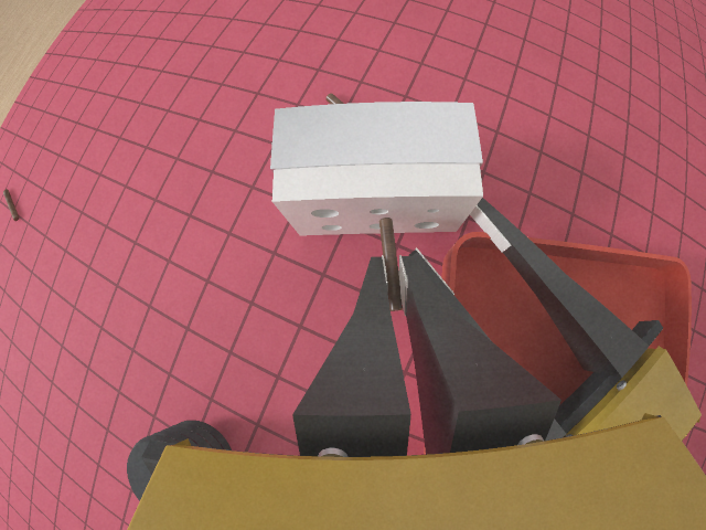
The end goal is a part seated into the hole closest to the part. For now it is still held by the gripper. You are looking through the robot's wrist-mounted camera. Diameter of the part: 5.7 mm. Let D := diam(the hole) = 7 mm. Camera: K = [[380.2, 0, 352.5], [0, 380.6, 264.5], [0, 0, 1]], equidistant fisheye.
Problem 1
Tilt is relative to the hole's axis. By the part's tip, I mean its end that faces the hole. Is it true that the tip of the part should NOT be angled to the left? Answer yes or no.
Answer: yes
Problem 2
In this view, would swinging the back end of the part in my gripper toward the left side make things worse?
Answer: No
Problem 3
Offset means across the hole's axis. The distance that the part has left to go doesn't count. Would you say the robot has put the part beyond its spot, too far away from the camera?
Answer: Yes
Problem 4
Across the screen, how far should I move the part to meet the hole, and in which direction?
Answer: 2.6 mm to the left
